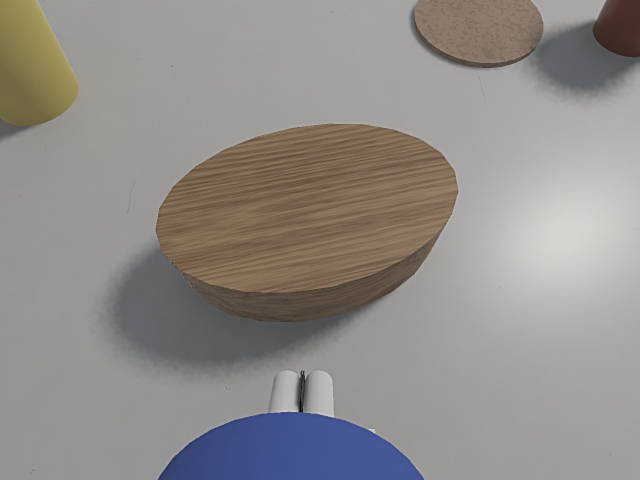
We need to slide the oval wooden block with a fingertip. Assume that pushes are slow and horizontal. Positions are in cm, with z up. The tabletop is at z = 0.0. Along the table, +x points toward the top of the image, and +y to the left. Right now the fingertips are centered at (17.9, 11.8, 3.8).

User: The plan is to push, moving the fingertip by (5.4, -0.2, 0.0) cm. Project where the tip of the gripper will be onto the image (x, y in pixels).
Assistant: (309, 256)

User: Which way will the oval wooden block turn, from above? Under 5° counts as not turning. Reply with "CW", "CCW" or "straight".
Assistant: straight
